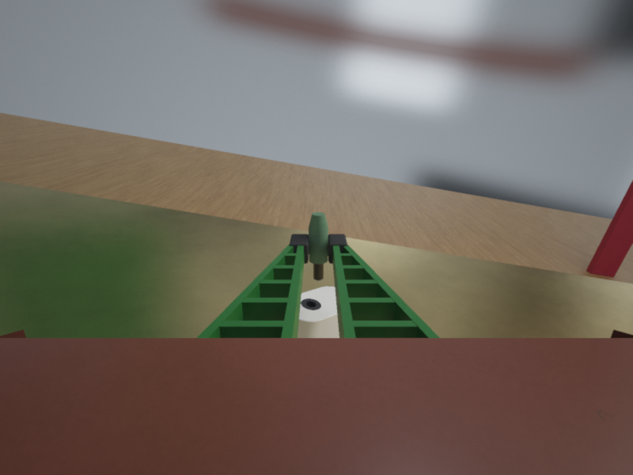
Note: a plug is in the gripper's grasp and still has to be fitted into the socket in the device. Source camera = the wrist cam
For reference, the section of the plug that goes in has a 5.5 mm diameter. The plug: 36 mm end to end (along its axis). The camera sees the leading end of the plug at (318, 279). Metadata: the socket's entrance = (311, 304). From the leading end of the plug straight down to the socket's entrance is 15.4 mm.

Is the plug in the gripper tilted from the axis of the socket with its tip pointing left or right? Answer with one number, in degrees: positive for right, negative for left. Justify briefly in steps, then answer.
Tip at (318, 279)
30 mm back along its center line: (318, 225)
If it were straight, that would be at (328, 227)
The difference has a component of 10.2 px left
At about 1.98 px/mm, that's 10.2 / 1.98 = 5.2 mm
Its top leans asin(5.2 / 30) = 10° that way, so its tip points right
So: +10
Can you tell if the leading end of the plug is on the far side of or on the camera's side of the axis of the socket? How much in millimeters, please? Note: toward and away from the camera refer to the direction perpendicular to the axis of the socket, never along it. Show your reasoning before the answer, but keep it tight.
Tip at (318, 279), socket at (311, 304)
Gap along the axis ≈ 15.4 mm
Pushed straight in, it lands at (313, 303)
Its miss has a component of 1.1 px away from the camera
Scale that way ≈ 0.97 px/mm
Offset = 1.1 / 0.97 = 1.1 mm
So: Far side, 1.1 mm
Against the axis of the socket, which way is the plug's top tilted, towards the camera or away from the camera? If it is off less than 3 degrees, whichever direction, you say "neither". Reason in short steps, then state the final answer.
Tip at (318, 279)
30 mm back along its center line: (318, 225)
If it were straight, that would be at (328, 227)
The difference has a component of 0.3 px away from the camera
At about 0.64 px/mm, that's 0.3 / 0.64 = 0.5 mm
Its top leans asin(0.5 / 30) = 1° that way, so its tip points towards the camera
So: neither
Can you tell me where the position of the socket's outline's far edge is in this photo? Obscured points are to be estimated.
(311, 301)
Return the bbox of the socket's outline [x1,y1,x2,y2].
[305, 301, 316, 307]
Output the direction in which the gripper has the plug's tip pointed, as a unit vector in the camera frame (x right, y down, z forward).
[0.00, 0.94, 0.34]
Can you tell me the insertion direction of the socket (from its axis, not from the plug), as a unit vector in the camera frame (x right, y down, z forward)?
[-0.17, 0.92, 0.36]
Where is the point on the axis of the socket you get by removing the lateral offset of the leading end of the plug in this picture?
(315, 279)
